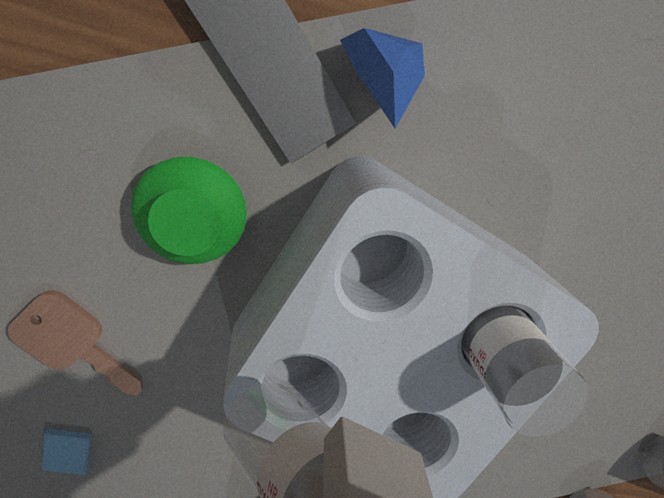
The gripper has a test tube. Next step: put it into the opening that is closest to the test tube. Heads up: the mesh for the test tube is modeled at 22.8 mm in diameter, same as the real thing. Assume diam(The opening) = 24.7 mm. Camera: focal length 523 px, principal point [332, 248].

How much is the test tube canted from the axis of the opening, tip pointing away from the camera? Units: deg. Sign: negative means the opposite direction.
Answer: 10

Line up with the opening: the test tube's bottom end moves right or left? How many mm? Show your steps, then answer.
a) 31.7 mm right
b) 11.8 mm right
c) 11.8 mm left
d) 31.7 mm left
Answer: Tip at [261, 419], opening at [300, 393]
Gap along the axis ≈ 13.8 mm
Pushed straight in, it lands at [262, 389]
Its miss has a component of 38.7 px left
Scale that way ≈ 3.28 px/mm
Offset = 38.7 / 3.28 = 11.8 mm
Answer: b

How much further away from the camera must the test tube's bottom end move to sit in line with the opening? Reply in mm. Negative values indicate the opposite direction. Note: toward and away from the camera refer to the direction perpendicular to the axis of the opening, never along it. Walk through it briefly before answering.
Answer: Tip at [261, 419], opening at [300, 393]
Gap along the axis ≈ 13.8 mm
Pushed straight in, it lands at [262, 389]
Its miss has a component of 6.4 px towards the camera
Scale that way ≈ 2.7 px/mm
Offset = 6.4 / 2.7 = 2.4 mm
Answer: 2.4
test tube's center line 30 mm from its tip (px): [310, 477]
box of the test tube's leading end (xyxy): [226, 385, 294, 454]
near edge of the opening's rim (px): [300, 359]
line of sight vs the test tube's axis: 35 degrees
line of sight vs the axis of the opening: 37 degrees
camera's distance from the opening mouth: 16.8 cm
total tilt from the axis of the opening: 26 degrees
